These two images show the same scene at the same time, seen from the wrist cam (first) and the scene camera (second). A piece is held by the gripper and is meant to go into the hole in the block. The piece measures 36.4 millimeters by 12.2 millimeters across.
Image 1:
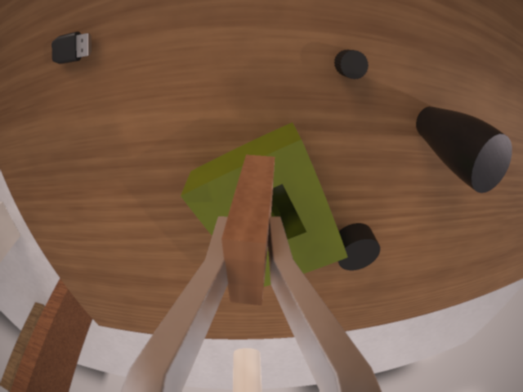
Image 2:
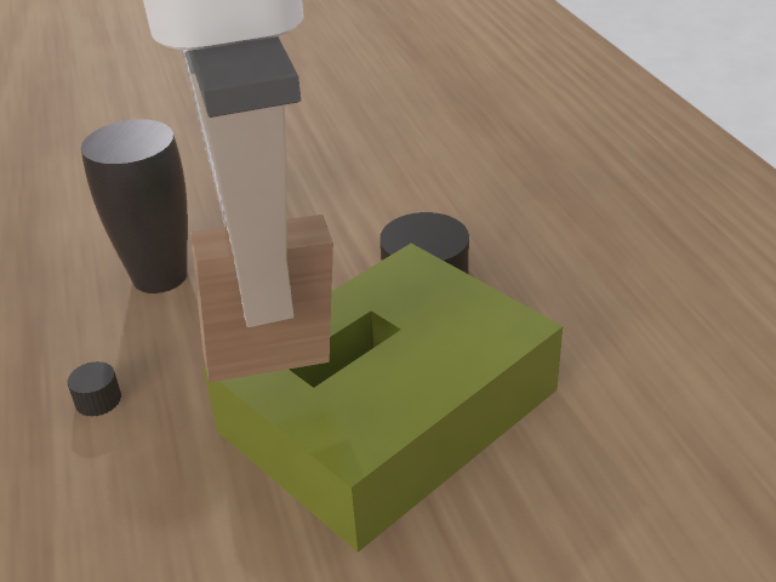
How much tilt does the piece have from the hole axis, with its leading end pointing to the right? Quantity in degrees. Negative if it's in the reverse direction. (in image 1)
8
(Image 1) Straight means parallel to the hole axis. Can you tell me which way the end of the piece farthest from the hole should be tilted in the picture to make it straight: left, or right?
Right
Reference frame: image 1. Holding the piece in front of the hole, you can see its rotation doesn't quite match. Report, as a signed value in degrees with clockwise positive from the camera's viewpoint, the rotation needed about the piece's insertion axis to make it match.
-28 degrees
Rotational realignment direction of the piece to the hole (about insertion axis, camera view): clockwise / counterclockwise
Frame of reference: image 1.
counterclockwise
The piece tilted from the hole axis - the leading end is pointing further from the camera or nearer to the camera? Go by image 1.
Nearer
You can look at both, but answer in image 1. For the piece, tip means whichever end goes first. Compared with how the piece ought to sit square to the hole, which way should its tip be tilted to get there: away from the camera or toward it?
Away from the camera
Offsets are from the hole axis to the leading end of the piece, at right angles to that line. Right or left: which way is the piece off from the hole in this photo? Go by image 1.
It's off to the left.
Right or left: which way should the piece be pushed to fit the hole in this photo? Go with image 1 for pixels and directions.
It should be pushed to the right.
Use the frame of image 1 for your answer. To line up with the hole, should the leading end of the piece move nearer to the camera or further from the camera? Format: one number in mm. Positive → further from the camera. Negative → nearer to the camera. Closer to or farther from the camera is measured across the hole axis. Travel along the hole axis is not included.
29.2
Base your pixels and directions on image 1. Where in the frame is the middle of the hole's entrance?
(283,214)
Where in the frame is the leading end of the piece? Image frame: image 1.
(259,190)
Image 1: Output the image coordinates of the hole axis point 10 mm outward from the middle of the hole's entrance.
(285,225)
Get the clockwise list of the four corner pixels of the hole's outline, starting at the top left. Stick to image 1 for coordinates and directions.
(257,194), (282,183), (306,232), (284,240)
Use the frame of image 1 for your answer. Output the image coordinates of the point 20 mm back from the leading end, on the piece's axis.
(254,219)
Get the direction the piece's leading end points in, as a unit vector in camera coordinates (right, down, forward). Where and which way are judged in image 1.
[0.09, -0.61, 0.78]
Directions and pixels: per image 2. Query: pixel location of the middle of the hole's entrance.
(343,347)
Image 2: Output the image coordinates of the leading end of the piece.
(266,357)
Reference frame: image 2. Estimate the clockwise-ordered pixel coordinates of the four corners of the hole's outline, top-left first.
(284,366), (371,310), (401,329), (313,387)
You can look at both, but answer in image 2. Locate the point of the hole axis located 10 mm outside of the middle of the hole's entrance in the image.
(341,324)
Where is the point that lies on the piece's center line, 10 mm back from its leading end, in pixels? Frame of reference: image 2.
(265,334)
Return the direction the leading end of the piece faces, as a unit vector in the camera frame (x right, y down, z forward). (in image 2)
[-0.07, 0.72, 0.69]
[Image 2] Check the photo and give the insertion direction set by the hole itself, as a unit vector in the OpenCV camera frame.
[0.04, 0.79, 0.61]
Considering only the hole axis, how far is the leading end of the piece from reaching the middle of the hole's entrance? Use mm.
16.7 mm
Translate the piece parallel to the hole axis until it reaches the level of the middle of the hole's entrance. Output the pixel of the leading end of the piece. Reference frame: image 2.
(272,397)
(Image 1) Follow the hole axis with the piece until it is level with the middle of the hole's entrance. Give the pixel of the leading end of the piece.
(258,173)
